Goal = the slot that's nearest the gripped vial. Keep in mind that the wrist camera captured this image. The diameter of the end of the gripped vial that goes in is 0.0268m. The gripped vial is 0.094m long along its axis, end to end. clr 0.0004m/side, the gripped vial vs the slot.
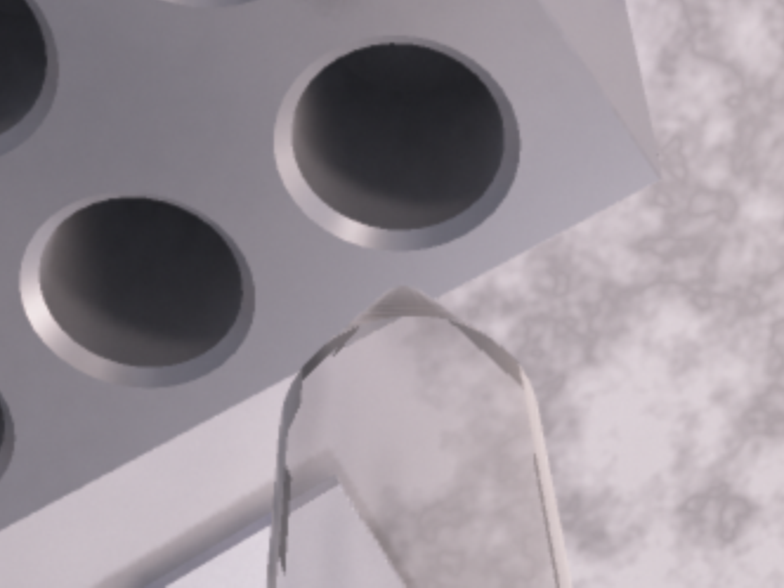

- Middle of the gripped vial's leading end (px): (403, 311)
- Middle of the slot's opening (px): (397, 146)
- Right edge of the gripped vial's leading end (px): (431, 312)
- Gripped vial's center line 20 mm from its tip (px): (408, 407)
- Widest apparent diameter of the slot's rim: 215 px
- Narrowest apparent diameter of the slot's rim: 187 px
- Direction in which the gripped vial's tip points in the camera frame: [-0.07, -0.33, 0.94]
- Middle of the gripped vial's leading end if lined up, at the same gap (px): (388, 236)
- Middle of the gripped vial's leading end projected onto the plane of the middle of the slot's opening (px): (410, 216)
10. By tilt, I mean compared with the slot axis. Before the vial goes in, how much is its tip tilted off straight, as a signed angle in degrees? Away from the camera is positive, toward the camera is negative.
+5.7°
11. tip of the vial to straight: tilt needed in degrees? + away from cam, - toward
-5.7°
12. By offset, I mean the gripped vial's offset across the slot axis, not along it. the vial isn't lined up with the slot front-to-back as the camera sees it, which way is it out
back, away from the camera
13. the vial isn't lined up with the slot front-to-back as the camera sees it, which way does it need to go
forward, toward the camera
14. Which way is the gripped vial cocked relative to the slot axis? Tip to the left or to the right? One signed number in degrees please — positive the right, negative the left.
-3.7
